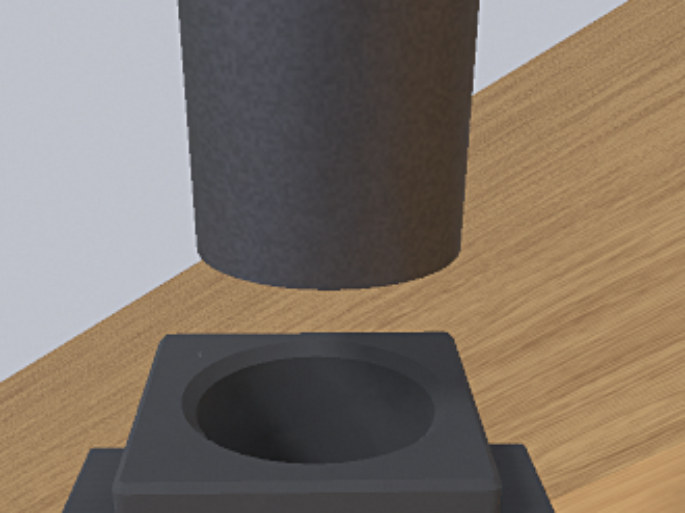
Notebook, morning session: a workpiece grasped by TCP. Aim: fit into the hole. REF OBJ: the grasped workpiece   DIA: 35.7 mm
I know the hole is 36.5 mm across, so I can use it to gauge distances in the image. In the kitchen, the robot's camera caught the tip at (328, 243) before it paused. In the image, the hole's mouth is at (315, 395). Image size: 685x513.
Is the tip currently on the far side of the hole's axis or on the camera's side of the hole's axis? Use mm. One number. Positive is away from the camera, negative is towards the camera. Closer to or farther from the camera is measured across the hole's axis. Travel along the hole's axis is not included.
-2.3
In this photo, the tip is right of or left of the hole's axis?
Right
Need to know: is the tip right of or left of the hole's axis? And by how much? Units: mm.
Right, 2.0 mm
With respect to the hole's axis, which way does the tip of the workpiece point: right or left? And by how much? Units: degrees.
0°
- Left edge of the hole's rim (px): (195, 395)
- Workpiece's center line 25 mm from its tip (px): (328, 41)
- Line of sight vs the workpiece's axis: 72°
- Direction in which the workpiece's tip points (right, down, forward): [0.00, 0.85, 0.53]
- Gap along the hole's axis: 24.3 mm
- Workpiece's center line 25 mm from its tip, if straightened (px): (328, 41)
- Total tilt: 0°
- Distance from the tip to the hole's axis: 3.1 mm
